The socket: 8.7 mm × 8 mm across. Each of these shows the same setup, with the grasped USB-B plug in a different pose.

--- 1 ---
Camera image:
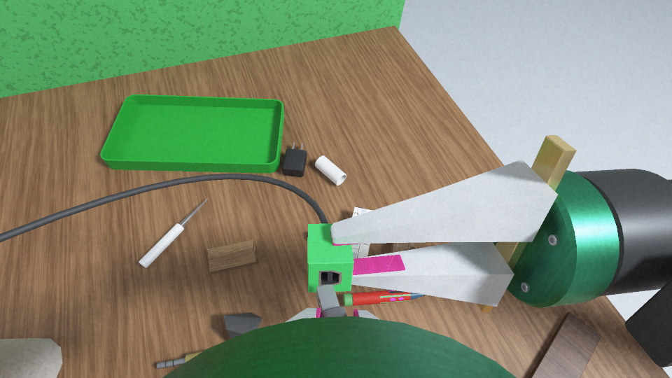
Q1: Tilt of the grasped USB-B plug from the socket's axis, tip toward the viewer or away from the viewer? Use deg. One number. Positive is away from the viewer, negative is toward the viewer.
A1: -5

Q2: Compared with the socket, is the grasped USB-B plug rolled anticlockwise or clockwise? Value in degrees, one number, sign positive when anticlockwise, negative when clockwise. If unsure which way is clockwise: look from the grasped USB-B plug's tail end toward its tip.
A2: 0

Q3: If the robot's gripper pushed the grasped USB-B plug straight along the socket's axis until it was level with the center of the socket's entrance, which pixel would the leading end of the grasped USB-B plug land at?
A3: [323, 278]

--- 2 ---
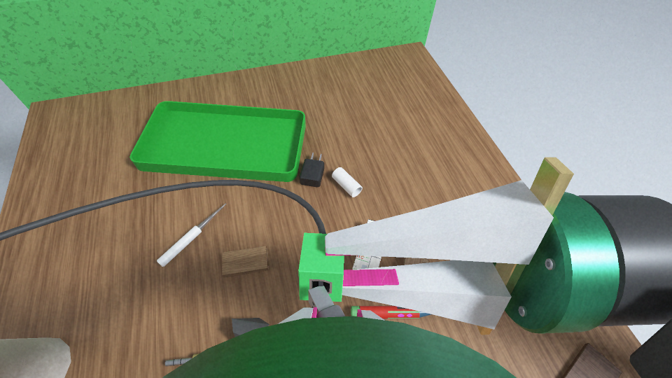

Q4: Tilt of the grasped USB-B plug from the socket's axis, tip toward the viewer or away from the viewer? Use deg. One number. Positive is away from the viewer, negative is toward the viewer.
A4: 0

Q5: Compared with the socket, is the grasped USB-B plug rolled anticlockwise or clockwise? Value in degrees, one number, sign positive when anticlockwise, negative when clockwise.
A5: 0

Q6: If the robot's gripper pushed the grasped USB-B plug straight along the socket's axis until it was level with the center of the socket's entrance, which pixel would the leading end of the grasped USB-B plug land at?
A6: [316, 281]

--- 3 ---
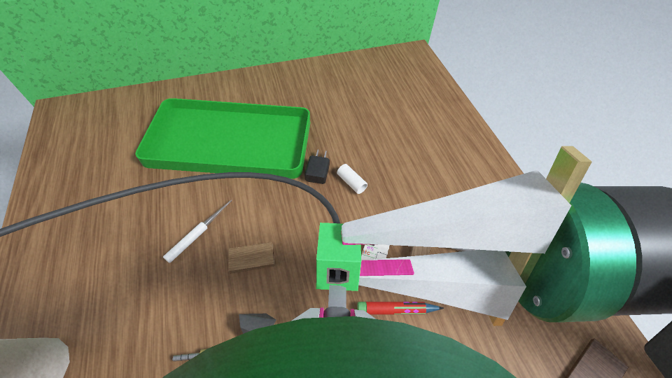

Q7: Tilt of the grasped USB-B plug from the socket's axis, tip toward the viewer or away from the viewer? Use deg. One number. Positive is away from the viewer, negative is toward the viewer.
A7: 0

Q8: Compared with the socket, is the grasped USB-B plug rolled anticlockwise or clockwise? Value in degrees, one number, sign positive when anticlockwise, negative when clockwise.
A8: 0

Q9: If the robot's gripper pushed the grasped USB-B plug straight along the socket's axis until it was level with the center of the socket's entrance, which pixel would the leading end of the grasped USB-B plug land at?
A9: [337, 276]
